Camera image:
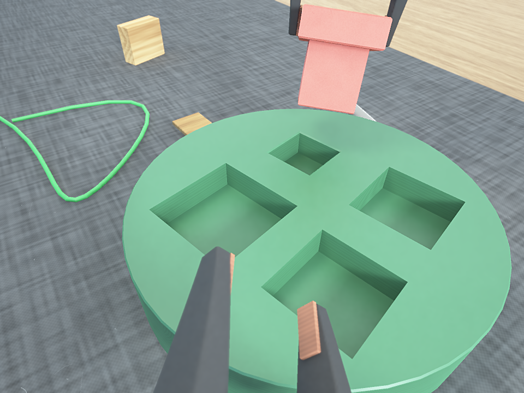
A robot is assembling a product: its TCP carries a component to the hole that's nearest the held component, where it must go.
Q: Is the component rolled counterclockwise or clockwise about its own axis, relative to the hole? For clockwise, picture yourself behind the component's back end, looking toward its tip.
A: counterclockwise
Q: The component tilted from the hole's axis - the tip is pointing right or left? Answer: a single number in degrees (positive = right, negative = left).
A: -4
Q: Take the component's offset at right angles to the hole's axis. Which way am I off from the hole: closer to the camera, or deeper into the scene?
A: Deeper into the scene.
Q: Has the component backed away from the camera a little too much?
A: Yes
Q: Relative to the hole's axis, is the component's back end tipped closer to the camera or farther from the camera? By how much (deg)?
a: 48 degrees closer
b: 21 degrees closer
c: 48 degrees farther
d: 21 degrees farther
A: d
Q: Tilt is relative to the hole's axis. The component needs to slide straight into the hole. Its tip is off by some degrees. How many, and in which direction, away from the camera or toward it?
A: 21 degrees, toward the camera.
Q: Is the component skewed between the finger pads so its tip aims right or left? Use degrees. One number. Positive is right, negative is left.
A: -2
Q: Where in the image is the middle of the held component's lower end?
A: [323, 106]
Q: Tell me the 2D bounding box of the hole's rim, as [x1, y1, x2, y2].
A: [268, 131, 340, 174]
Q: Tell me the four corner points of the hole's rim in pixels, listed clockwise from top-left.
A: [268, 152], [299, 131], [340, 151], [309, 174]
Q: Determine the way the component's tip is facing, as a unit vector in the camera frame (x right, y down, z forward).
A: [-0.15, 0.91, 0.38]
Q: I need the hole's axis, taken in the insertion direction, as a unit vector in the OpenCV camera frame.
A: [-0.01, 0.74, 0.67]
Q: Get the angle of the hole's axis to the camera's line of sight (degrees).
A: 55
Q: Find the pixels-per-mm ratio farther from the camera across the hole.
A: 0.8
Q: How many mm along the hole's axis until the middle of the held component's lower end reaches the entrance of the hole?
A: 31.0 mm
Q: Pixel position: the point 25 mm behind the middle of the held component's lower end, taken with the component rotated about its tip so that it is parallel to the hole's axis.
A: [328, 73]
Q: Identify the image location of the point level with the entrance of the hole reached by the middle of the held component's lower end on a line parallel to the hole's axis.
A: [318, 141]
